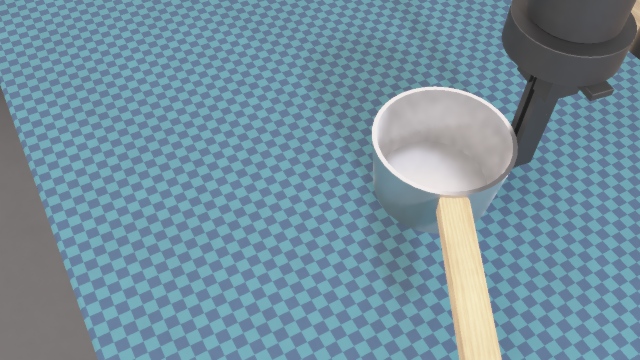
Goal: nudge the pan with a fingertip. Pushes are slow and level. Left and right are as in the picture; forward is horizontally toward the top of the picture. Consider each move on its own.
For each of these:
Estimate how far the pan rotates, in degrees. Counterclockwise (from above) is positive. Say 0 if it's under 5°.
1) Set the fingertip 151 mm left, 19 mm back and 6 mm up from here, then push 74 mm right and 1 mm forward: -10
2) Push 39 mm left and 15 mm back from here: 0
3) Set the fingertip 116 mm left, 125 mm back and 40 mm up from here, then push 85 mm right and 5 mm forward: 31
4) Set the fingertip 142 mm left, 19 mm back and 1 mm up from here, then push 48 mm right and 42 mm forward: -36
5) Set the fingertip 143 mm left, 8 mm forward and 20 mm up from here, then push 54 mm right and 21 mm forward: -25
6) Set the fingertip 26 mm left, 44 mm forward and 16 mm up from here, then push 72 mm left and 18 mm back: 35
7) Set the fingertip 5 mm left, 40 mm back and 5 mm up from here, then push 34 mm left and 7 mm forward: 0
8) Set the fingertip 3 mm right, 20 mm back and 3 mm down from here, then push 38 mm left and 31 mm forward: 31
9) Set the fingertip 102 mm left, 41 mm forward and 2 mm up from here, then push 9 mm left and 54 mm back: 25
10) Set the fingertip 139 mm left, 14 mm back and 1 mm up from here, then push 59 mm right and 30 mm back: 24
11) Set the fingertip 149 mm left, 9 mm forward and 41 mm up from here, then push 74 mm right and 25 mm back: -15
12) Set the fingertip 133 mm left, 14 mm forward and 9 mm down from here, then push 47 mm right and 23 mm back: -11
